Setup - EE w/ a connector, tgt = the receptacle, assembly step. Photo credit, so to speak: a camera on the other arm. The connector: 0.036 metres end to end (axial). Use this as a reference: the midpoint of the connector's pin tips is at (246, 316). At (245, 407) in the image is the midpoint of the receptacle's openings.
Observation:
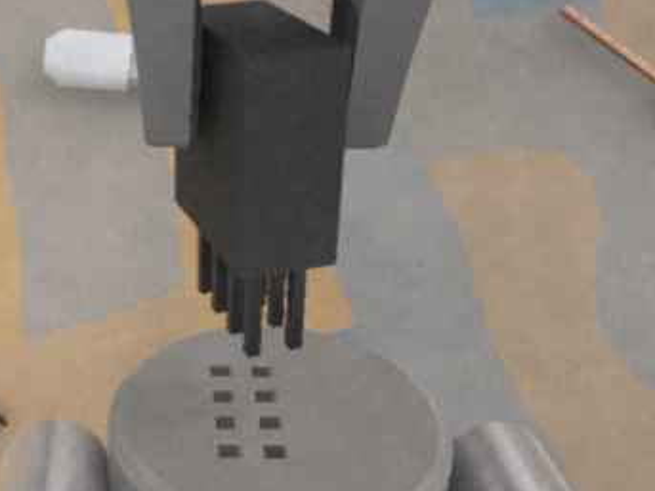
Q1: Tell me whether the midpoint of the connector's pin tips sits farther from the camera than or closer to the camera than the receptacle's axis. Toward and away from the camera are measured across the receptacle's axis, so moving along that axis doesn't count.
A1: Farther

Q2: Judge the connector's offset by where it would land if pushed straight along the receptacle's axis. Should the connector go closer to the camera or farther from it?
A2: Closer

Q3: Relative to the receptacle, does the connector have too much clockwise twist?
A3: No.

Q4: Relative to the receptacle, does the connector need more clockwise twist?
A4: Yes.

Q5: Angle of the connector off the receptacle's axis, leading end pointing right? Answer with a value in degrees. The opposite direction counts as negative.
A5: +1

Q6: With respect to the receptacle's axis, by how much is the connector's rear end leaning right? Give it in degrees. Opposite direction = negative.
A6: -1

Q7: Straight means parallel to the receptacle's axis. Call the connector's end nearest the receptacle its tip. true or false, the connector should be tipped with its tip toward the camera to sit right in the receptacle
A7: false

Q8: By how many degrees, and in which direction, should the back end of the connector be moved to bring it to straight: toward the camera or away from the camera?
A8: 2°, toward the camera

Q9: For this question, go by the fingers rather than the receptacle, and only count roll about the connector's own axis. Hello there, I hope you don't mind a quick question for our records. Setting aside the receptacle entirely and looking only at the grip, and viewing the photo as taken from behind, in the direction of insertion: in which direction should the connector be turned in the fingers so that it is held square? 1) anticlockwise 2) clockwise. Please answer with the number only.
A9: 2

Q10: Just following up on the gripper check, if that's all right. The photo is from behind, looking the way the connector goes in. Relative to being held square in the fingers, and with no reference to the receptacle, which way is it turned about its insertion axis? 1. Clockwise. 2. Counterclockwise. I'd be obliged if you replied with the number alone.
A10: 2
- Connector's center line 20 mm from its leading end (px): (252, 161)
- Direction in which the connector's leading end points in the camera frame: [0.01, 0.91, 0.41]
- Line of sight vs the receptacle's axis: 53°
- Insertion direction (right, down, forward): [0.00, 0.90, 0.45]
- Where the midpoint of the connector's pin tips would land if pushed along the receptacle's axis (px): (242, 381)
